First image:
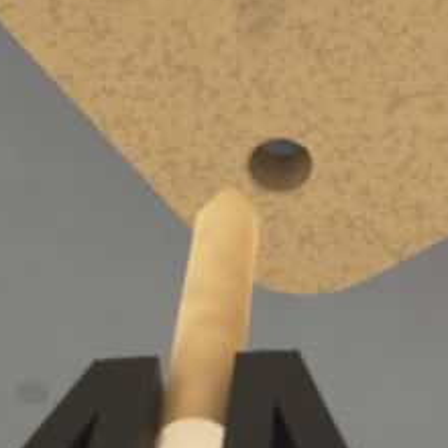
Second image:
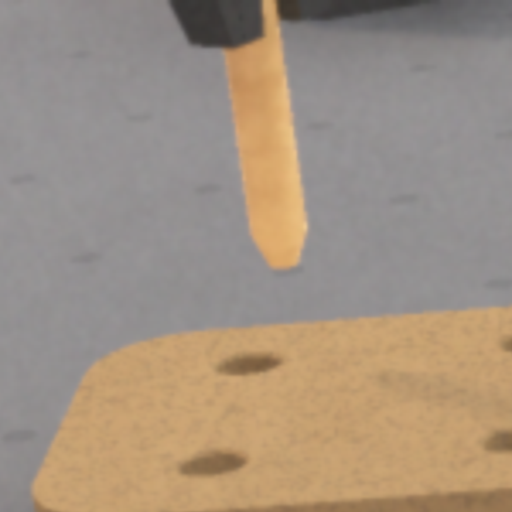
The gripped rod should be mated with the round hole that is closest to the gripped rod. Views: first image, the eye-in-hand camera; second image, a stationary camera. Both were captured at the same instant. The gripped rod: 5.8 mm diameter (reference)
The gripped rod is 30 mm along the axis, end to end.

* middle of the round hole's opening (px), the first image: x=280, y=167
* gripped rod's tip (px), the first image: x=231, y=201
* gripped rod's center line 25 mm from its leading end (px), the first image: x=201, y=397
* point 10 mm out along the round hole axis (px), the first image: x=274, y=228
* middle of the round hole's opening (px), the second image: x=248, y=363
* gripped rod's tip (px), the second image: x=283, y=263
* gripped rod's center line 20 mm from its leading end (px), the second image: x=256, y=73
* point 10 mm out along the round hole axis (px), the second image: x=234, y=271
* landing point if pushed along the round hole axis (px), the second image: x=296, y=354
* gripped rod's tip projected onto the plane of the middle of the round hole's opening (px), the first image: x=240, y=141
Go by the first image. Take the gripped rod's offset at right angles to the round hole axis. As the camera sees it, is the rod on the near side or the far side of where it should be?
the near side
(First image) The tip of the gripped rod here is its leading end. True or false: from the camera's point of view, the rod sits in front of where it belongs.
True
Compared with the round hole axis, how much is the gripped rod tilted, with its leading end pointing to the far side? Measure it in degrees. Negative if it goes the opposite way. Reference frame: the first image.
0.0
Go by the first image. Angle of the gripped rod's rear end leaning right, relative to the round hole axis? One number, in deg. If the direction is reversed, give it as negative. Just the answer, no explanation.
0.0
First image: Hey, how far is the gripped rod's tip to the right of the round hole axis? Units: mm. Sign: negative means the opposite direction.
-4.4
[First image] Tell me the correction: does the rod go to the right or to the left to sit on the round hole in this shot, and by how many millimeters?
To the right, 4.4 millimeters
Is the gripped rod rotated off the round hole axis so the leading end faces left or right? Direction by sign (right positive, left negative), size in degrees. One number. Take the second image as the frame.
0.0
